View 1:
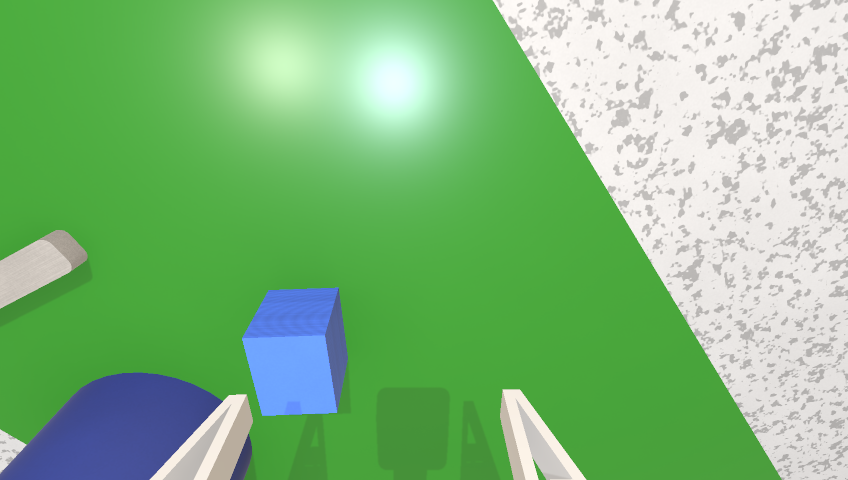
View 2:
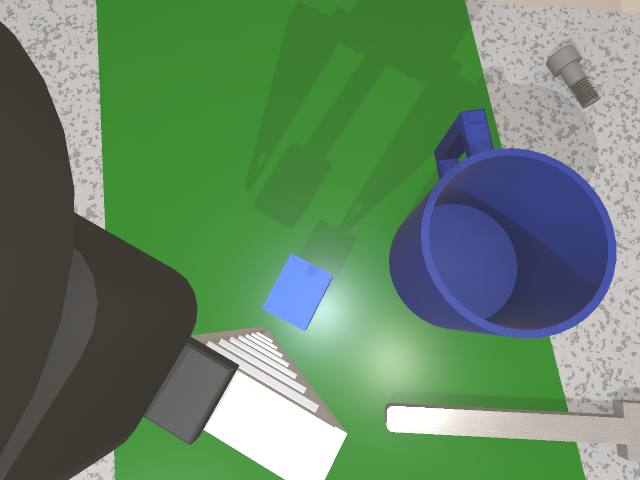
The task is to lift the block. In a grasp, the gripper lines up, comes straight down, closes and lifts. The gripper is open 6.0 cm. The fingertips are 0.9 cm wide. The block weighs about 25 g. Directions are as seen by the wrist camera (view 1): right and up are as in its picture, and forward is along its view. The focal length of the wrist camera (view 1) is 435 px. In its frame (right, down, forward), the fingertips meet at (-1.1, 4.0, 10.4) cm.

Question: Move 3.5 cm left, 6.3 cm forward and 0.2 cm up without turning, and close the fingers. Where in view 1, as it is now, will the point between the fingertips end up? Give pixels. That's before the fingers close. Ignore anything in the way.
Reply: (301, 338)

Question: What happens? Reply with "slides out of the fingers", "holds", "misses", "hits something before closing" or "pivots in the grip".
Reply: holds

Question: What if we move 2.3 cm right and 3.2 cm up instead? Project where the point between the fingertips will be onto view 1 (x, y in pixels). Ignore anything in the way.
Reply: (472, 270)

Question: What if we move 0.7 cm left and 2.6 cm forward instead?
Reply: (361, 372)

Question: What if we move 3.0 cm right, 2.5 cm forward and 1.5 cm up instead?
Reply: (486, 322)

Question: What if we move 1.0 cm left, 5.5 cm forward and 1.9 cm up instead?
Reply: (365, 297)

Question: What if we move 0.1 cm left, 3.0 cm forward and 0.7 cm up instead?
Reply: (382, 346)
